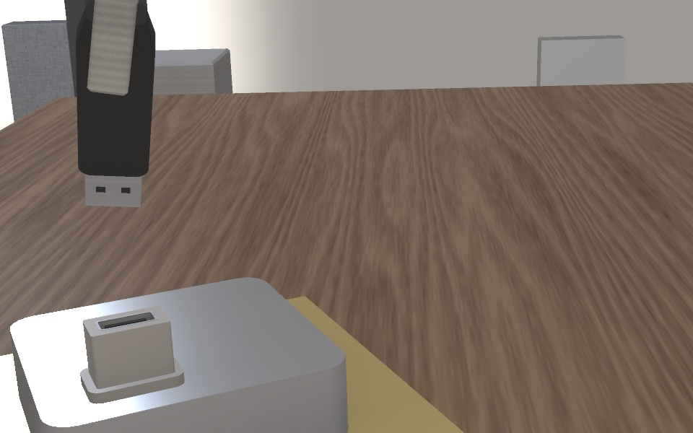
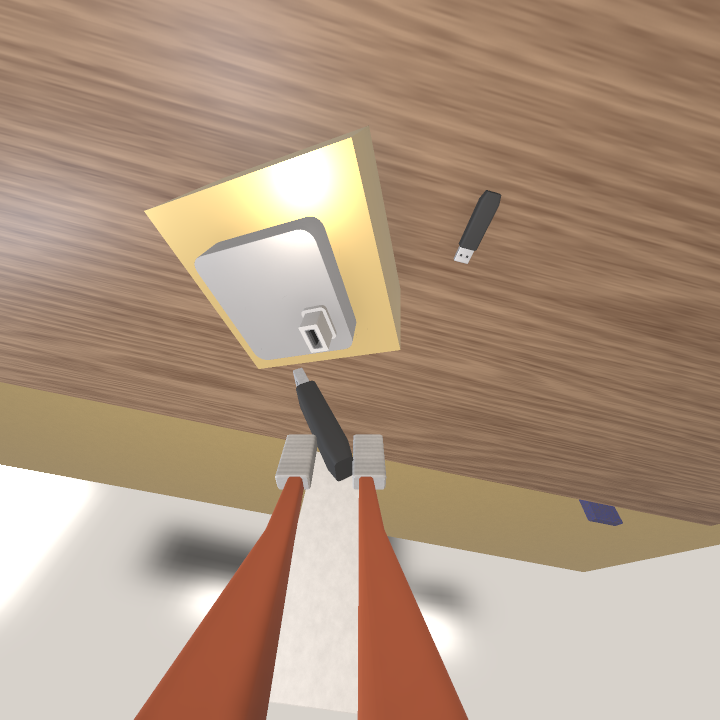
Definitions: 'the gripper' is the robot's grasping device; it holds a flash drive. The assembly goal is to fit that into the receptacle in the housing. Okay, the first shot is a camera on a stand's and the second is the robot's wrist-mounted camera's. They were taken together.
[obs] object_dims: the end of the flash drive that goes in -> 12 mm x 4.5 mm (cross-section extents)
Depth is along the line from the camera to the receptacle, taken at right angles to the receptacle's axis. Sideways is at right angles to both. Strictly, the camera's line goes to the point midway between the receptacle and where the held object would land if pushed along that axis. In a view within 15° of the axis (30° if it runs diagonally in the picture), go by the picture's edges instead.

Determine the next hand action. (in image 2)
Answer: Swing the flash drive's back end 26.9 deg left and 21.0 deg farther from the camera, pivoting on its tip. Twist it 14.9 deg counterclockwise, as seen from its back end. Then guide it straight in.
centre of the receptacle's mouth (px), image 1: (126, 320)
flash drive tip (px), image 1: (113, 199)
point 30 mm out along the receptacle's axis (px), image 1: (113, 196)
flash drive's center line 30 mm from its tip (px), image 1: (115, 100)
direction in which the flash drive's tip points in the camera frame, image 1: [-0.19, 0.65, 0.74]
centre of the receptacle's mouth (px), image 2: (313, 339)
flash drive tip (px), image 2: (299, 378)
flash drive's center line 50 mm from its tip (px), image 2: (342, 464)
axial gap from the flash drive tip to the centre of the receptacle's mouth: 29 mm
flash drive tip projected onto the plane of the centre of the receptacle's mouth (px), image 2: (313, 339)
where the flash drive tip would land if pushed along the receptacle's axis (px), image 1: (126, 320)
